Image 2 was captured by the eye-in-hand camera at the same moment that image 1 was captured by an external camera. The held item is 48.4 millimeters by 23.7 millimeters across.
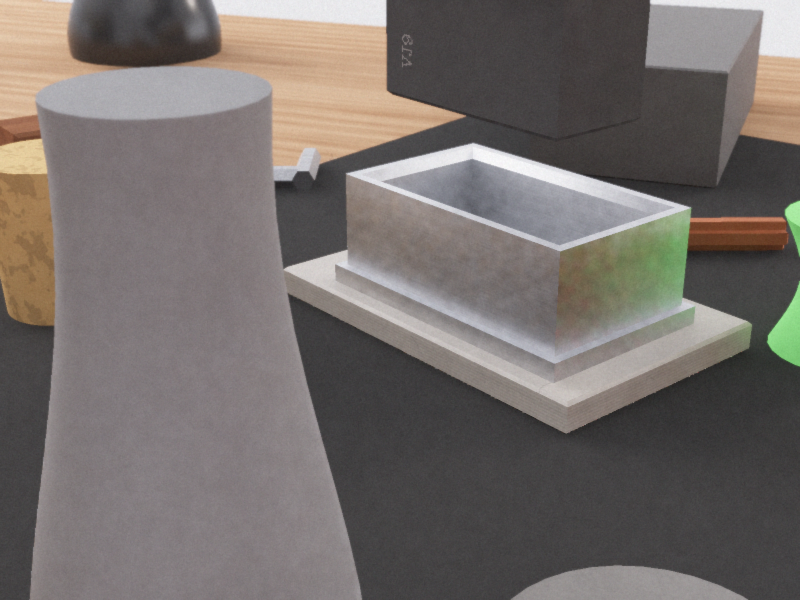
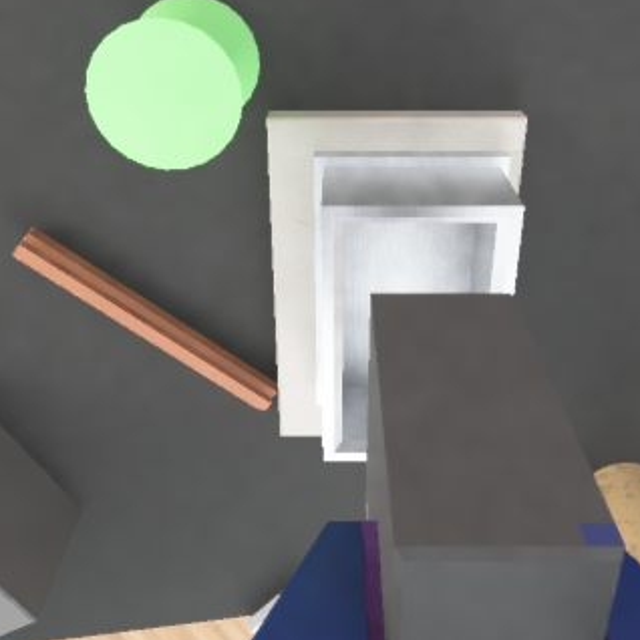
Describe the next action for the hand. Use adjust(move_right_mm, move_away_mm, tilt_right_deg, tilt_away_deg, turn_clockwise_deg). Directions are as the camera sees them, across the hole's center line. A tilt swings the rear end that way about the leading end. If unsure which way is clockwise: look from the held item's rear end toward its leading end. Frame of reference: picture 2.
adjust(-1.2, -0.6, 0, 0, 0)
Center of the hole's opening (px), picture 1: [511, 190]
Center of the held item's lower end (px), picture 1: [508, 107]
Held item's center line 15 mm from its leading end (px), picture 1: [511, 32]
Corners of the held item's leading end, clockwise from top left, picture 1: [392, 94], [468, 79], [633, 121], [556, 141]
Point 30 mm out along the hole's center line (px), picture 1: [516, 45]
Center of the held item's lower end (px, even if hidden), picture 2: [432, 404]
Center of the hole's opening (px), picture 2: [414, 345]
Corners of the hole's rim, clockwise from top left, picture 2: [343, 226], [499, 226], [476, 446], [342, 446]
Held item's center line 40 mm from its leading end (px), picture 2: [472, 609]
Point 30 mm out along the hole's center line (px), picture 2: [433, 453]
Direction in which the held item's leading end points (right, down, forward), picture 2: [0.00, -0.40, 0.92]
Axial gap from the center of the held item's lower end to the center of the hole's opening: 17.5 mm
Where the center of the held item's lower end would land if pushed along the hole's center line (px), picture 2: [421, 346]
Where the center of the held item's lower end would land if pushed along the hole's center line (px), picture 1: [505, 190]
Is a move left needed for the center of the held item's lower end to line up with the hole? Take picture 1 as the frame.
No
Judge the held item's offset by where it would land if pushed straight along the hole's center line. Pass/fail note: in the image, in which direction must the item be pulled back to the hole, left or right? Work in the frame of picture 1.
Right
